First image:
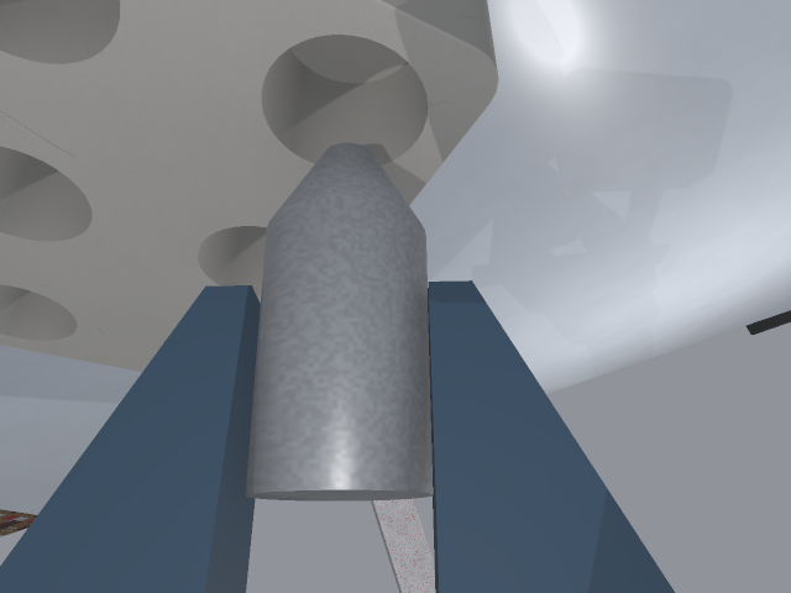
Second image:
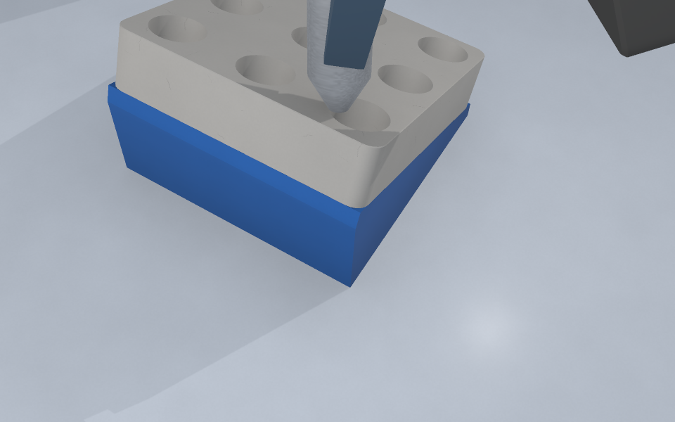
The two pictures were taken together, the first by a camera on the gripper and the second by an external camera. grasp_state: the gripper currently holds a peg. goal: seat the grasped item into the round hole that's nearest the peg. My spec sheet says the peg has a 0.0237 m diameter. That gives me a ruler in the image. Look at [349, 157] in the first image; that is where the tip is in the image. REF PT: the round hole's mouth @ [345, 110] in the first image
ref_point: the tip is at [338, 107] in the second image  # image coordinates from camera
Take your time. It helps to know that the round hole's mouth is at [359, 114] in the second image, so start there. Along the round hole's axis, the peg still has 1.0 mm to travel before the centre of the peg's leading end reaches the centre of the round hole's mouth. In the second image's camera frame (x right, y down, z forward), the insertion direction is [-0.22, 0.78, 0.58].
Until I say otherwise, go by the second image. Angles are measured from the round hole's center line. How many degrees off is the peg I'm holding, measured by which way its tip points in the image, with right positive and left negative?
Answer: 11.7°

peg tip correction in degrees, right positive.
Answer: -11.7

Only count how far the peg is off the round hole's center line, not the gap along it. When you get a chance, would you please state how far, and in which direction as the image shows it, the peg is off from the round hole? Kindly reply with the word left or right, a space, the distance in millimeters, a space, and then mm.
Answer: left 8.4 mm

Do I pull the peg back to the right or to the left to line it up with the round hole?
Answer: right

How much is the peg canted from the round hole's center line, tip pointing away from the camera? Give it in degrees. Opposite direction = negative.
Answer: 1.7

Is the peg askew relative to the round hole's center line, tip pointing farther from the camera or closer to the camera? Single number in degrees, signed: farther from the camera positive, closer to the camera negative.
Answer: 1.7
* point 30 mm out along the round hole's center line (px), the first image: [334, 276]
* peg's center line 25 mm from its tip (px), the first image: [345, 305]
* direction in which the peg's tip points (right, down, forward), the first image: [-0.01, -0.93, 0.36]
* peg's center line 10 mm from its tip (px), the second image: [339, 84]
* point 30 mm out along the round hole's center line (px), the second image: [379, 43]
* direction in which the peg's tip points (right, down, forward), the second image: [-0.02, 0.80, 0.60]
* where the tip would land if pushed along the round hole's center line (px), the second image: [338, 109]
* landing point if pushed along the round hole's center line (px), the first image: [349, 153]

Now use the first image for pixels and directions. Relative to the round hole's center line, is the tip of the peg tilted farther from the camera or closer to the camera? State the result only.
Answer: closer

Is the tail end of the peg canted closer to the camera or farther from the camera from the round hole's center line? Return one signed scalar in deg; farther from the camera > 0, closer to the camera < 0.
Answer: 11.7
